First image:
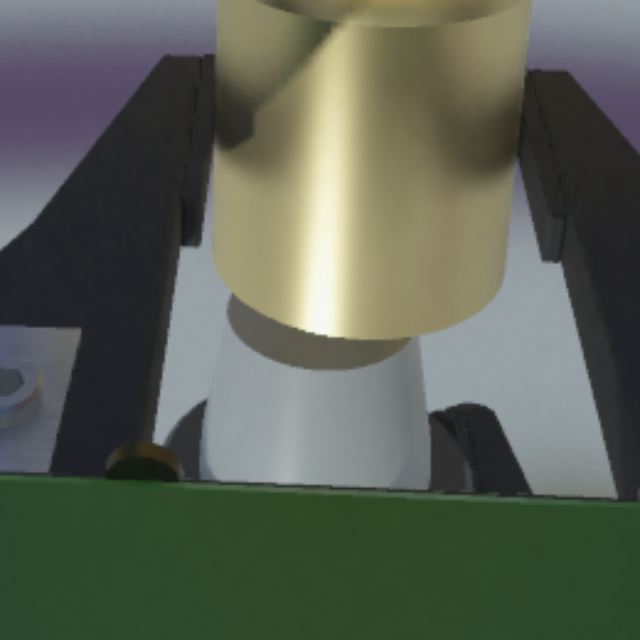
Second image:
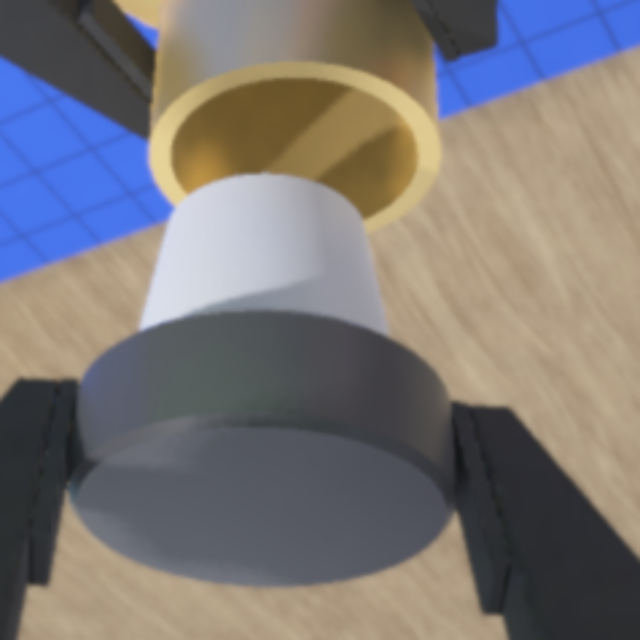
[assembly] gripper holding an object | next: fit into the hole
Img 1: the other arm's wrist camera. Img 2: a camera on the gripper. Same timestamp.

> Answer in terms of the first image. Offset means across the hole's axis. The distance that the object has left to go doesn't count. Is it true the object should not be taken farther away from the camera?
Yes

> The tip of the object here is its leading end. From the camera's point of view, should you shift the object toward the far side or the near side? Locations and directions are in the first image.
The near side

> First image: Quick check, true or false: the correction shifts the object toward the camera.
True

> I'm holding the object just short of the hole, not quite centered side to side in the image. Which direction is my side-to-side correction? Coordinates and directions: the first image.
Rightward.
